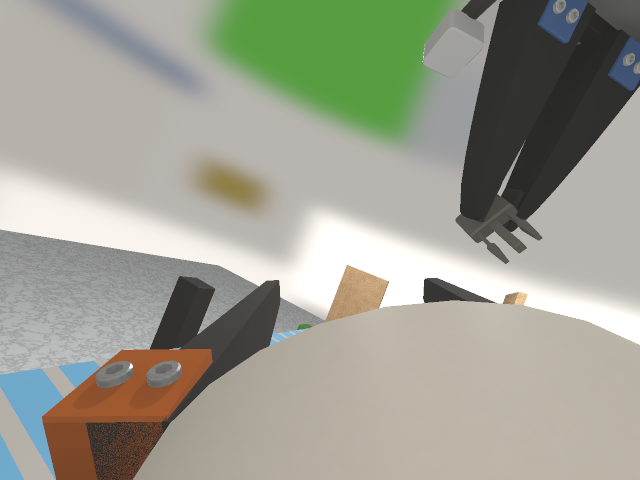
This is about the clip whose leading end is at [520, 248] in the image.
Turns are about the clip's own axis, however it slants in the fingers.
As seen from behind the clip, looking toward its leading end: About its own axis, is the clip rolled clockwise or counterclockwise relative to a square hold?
Counterclockwise
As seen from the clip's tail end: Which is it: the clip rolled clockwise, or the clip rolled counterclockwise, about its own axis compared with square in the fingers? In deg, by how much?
Counterclockwise, 17°
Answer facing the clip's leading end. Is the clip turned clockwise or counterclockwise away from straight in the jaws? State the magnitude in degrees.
Clockwise, 17°
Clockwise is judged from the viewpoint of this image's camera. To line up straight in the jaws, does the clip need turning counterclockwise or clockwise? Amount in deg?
Counterclockwise, 17°
